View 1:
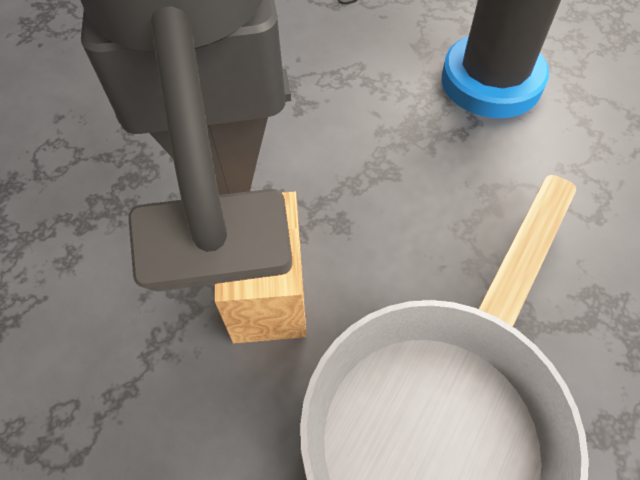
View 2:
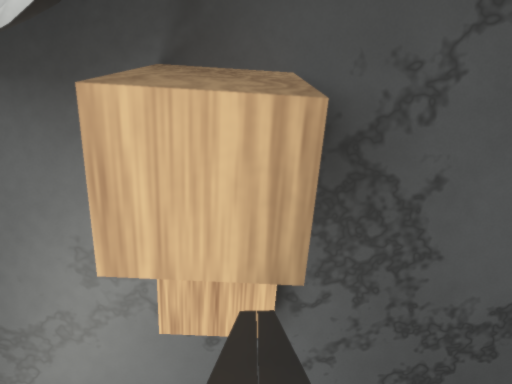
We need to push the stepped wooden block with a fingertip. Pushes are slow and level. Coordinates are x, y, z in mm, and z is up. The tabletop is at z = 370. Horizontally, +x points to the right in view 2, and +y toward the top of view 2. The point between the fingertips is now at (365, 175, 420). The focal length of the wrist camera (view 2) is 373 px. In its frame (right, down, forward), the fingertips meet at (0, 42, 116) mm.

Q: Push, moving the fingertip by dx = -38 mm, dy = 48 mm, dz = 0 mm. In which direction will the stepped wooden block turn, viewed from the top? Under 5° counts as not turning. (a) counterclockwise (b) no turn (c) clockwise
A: c
